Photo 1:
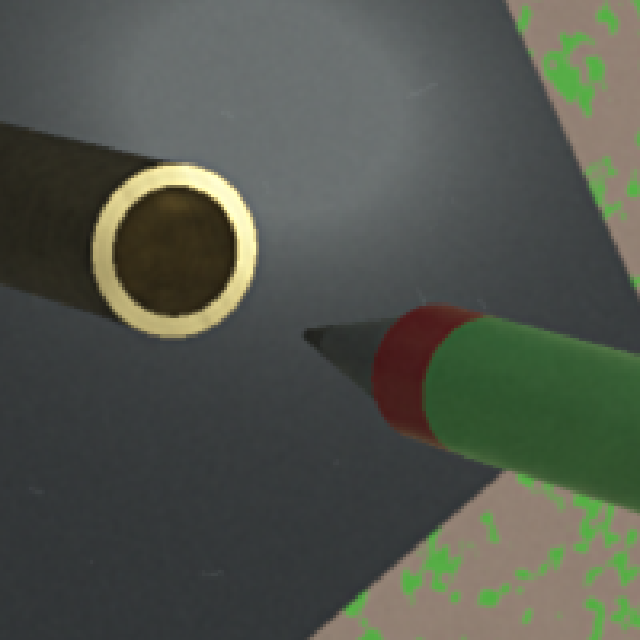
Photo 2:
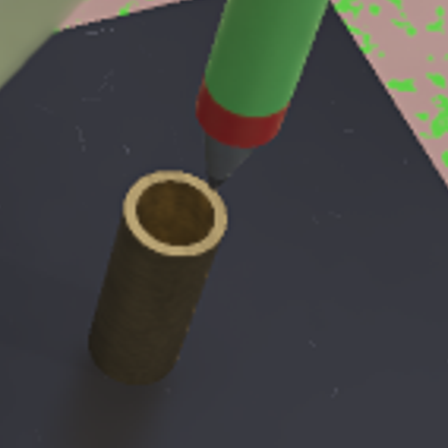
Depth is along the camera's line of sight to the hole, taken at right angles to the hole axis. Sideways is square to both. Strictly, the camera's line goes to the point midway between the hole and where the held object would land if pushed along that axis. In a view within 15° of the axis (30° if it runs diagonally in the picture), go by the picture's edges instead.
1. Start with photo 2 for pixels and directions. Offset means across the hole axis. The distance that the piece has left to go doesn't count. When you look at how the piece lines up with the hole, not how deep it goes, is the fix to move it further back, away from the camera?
Yes
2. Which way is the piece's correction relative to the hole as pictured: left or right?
Left
